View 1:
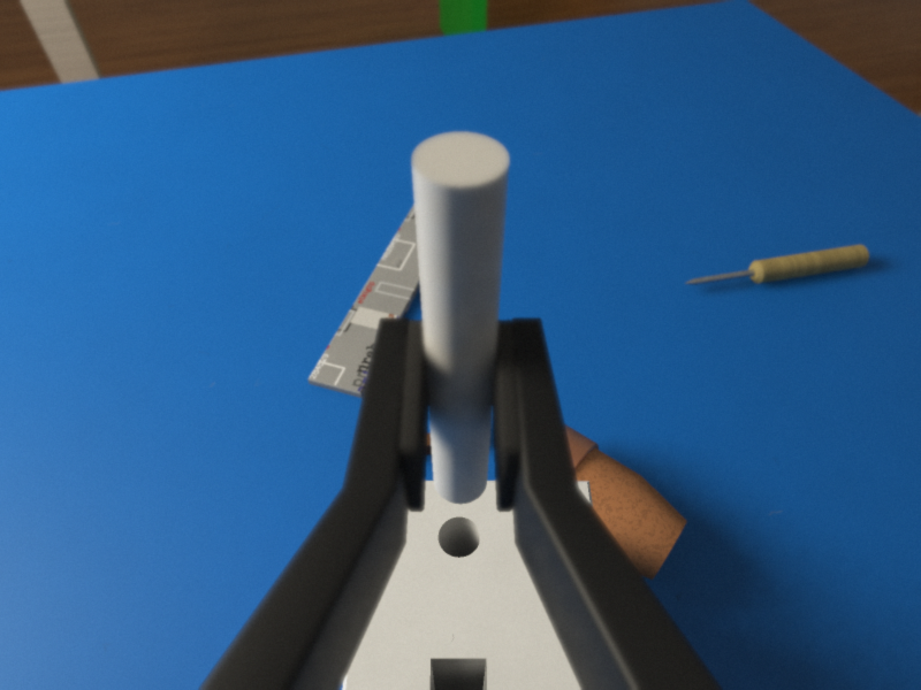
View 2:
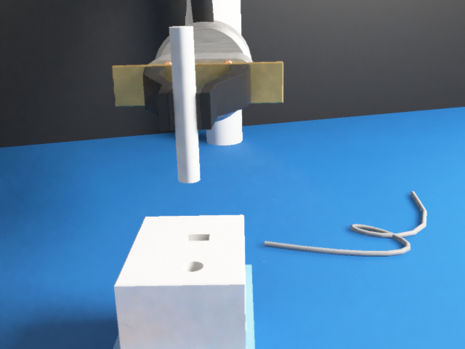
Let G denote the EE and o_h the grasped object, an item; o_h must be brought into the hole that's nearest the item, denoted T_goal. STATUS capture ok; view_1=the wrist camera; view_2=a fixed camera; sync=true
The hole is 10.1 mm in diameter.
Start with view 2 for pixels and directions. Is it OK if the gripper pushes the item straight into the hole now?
Not yet. Move the item 6.4 mm closer to the camera. Then push it straight in.
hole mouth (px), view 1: [459, 536]
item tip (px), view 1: [460, 479]
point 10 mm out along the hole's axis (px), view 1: [459, 518]
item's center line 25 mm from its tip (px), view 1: [460, 398]
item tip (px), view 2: [189, 179]
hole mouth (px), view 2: [192, 266]
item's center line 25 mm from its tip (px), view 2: [186, 125]
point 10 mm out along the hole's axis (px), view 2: [191, 246]
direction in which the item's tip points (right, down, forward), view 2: [0.02, 0.96, 0.29]
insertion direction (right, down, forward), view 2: [0.02, 0.96, 0.29]
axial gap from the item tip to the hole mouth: 40.0 mm
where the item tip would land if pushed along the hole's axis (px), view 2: [193, 259]
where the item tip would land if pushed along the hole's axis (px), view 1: [460, 563]

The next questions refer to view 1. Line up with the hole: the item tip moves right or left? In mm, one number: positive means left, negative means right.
0.3
